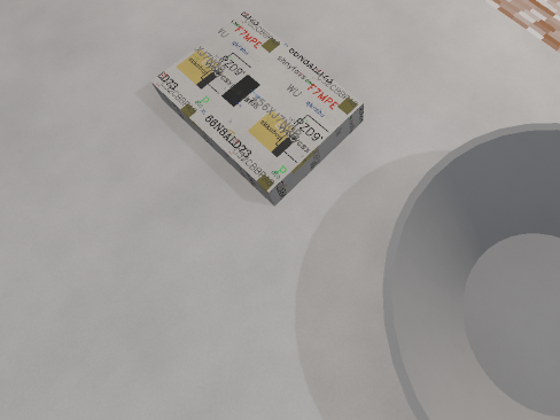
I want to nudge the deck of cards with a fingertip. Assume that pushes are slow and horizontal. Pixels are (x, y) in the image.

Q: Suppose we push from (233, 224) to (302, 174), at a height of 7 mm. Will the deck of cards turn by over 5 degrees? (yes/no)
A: yes
